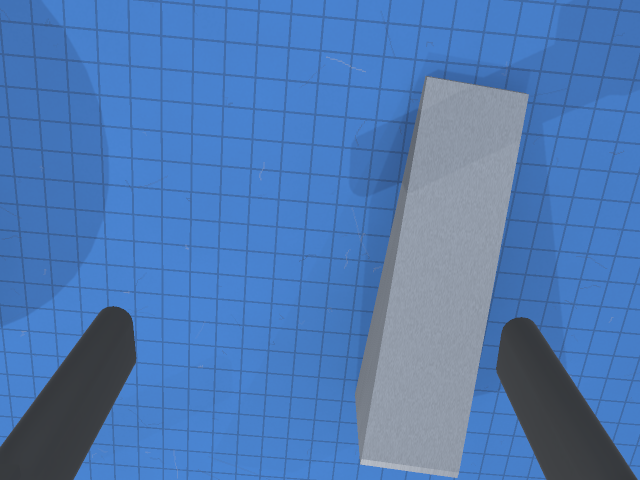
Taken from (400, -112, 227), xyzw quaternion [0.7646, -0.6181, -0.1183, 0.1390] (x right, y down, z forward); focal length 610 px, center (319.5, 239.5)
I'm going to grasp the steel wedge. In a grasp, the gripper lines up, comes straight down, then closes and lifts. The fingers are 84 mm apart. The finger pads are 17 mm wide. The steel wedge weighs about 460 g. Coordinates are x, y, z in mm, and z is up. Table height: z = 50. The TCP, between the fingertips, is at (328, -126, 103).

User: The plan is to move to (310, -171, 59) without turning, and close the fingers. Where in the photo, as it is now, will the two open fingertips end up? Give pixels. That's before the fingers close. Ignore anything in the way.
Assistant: (313, 343) and (579, 351)

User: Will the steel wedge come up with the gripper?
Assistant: Yes.

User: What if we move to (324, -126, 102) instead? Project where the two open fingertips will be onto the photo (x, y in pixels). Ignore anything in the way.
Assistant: (135, 350) and (491, 360)

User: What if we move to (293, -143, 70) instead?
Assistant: (212, 391) and (487, 398)

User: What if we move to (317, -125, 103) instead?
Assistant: (127, 378) and (481, 388)

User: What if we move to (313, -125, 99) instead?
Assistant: (131, 384) and (472, 393)

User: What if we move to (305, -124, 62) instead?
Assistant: (160, 333) and (433, 341)
